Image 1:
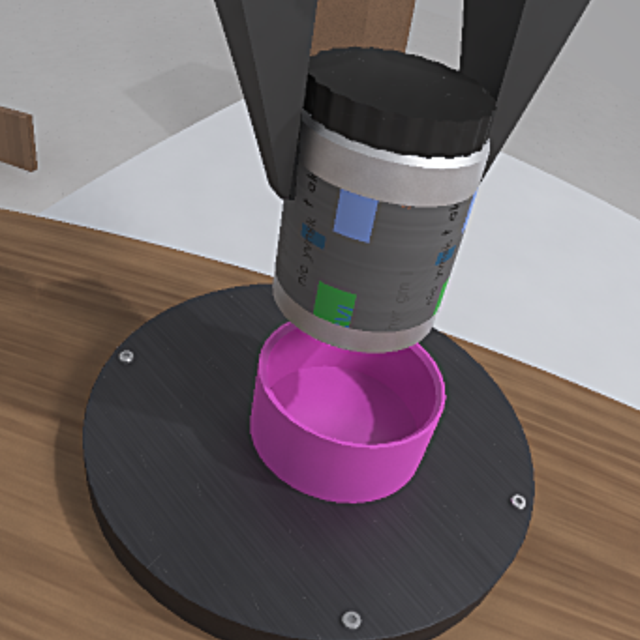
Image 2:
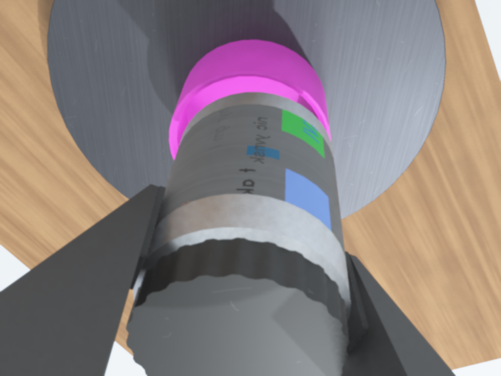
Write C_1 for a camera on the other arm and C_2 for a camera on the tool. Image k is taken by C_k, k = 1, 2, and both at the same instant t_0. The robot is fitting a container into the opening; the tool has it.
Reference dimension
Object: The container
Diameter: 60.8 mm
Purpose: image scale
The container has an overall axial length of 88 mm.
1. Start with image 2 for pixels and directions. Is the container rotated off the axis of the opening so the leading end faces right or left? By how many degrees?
Right, 0.5°
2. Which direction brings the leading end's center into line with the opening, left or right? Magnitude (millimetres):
Left, 3.3 mm
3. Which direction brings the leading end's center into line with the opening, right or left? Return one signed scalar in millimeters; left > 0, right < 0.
3.3
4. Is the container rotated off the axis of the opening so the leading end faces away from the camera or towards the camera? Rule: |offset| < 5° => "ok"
ok
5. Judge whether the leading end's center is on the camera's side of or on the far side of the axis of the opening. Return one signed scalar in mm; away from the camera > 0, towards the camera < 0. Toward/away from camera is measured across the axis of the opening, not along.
-11.9
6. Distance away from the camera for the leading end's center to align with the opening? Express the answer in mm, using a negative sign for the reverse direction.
11.9
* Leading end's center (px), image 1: [354, 300]
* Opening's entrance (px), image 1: [353, 373]
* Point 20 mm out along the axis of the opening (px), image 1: [364, 335]
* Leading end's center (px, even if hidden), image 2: [256, 158]
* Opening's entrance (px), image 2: [249, 146]
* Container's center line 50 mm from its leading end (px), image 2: [247, 247]
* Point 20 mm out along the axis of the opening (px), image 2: [246, 172]
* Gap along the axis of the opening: 26.7 mm
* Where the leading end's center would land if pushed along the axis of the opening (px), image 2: [259, 124]
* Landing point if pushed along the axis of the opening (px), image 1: [341, 352]
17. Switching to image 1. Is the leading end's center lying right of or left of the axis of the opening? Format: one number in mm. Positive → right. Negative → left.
-7.0
